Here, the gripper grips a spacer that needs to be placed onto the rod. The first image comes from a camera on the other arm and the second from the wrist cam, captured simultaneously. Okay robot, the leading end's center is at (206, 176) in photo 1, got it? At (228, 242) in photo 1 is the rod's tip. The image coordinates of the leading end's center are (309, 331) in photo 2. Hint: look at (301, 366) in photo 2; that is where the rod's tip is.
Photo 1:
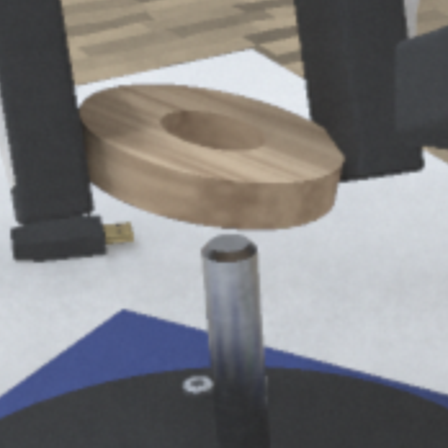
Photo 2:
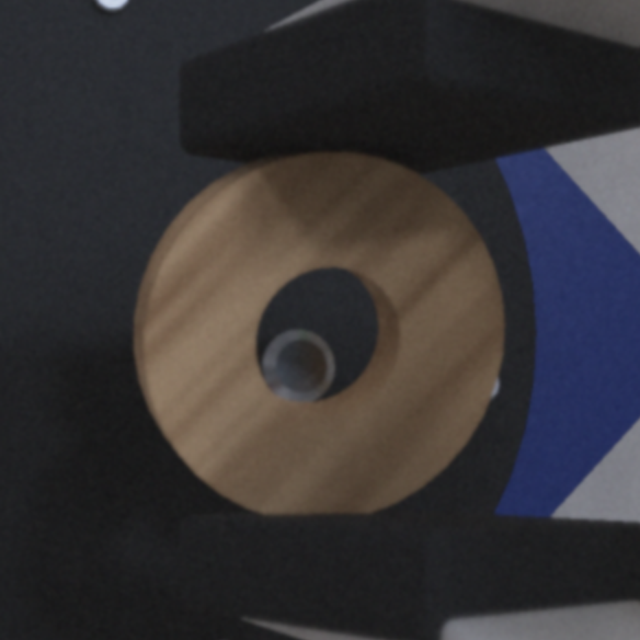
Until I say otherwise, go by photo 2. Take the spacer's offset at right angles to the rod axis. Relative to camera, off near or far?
Near
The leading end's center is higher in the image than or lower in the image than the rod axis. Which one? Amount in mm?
3 mm higher
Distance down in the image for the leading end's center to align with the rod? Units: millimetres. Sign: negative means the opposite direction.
3
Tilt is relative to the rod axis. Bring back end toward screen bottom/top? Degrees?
Toward screen top, 13°
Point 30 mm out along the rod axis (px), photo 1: (211, 8)
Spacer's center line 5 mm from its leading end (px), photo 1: (212, 138)
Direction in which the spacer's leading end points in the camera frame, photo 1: [-0.22, 0.86, 0.47]
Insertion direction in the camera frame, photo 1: [0.00, 0.84, 0.54]
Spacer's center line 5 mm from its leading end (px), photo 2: (325, 340)
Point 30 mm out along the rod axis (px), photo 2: (406, 344)
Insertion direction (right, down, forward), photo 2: [-0.20, 0.00, 0.98]
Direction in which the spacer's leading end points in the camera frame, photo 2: [-0.20, -0.23, 0.95]
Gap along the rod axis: 10 mm
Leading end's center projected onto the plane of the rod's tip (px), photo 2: (281, 339)
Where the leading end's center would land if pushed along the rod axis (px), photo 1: (212, 252)
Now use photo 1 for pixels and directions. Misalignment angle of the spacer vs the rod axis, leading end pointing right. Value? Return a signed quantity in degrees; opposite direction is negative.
-13
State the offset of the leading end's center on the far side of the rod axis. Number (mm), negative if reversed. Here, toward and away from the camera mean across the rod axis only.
-2
